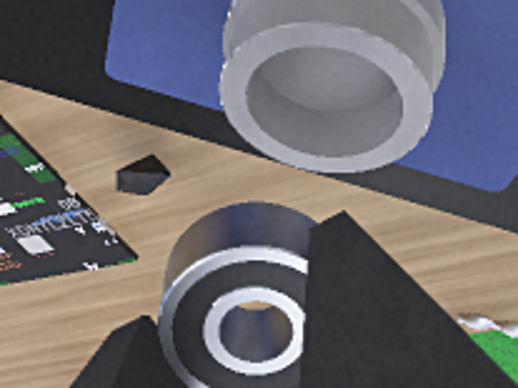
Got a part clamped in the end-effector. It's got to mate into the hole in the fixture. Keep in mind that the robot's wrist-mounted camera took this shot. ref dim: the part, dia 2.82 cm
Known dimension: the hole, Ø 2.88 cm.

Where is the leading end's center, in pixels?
(255, 281)
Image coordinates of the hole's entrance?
(323, 105)
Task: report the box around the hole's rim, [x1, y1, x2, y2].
[246, 46, 403, 157]
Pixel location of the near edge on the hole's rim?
(334, 48)
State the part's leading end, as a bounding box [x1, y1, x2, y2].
[165, 202, 345, 354]
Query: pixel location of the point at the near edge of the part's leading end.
(263, 202)
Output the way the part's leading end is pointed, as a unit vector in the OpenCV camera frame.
[0.00, -0.34, 0.94]
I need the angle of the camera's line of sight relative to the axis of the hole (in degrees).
46
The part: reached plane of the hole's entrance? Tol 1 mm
no
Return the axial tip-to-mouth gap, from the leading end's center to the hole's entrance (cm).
3.50
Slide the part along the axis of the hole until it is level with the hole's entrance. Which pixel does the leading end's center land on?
(288, 118)
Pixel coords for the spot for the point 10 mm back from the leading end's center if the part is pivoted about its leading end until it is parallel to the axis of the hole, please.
(243, 340)
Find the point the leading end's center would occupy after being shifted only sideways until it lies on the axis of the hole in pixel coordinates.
(296, 270)
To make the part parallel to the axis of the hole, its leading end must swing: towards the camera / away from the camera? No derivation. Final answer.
towards
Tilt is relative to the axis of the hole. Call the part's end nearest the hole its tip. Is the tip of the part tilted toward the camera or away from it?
away
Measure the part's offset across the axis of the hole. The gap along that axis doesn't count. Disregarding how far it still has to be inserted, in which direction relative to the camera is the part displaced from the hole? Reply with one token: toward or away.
away
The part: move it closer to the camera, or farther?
Closer
